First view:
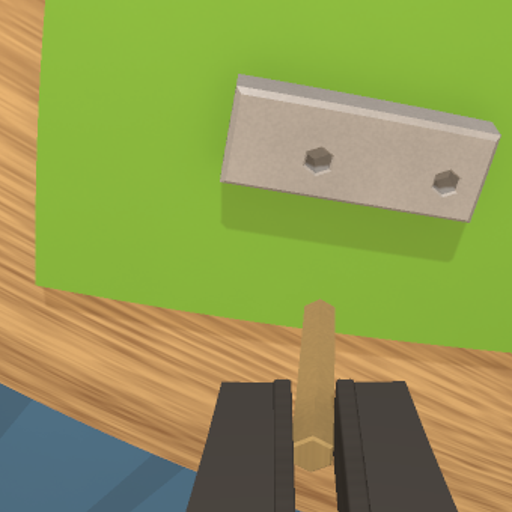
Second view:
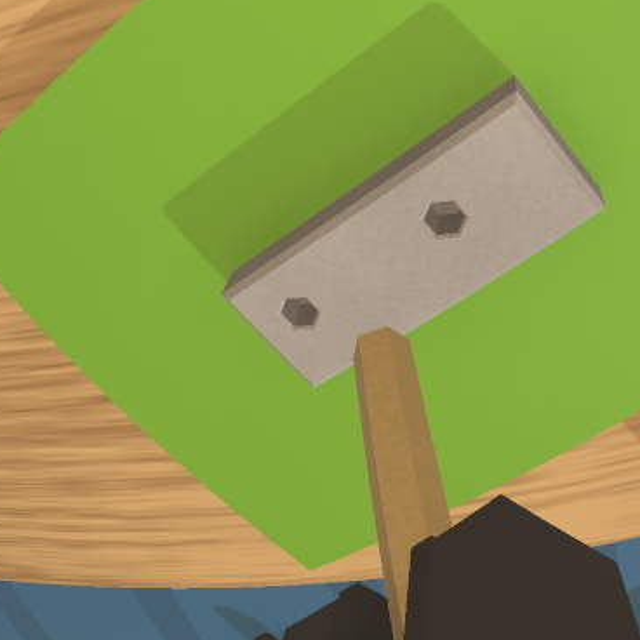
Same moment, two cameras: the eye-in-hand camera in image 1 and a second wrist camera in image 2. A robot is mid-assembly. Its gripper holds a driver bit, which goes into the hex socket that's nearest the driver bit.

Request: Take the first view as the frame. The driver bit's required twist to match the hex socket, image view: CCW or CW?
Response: CW
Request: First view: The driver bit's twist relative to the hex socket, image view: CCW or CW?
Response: CCW
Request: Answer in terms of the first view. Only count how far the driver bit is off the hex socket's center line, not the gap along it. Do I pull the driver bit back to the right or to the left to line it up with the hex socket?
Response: right
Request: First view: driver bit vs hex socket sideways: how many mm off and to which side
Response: 2.6 mm, left
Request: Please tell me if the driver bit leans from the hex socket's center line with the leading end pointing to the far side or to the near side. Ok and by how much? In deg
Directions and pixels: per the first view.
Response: Far side, 12 deg
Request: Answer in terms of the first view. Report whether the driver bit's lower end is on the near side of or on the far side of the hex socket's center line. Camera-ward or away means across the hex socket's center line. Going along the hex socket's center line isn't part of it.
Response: Far side
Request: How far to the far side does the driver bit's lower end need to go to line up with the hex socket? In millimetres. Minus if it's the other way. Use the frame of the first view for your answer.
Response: -7.2
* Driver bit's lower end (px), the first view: [319, 313]
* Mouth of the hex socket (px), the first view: [318, 161]
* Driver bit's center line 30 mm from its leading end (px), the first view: [313, 427]
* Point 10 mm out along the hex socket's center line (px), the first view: [321, 185]
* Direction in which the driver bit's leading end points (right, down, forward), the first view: [0.06, -0.30, 0.95]
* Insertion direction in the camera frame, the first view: [-0.02, -0.48, 0.88]
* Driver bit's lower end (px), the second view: [381, 347]
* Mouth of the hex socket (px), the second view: [444, 219]
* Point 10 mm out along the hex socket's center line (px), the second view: [441, 255]
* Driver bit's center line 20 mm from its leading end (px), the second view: [411, 514]
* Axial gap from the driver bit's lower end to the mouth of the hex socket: 38.7 mm
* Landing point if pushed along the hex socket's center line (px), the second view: [411, 177]
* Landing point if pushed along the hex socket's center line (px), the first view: [309, 193]
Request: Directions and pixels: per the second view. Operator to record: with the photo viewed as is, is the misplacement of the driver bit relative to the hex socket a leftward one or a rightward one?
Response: Leftward
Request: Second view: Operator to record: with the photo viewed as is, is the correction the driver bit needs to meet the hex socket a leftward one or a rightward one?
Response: Rightward
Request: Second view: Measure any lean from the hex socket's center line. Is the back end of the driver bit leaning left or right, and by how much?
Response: Right, 12°
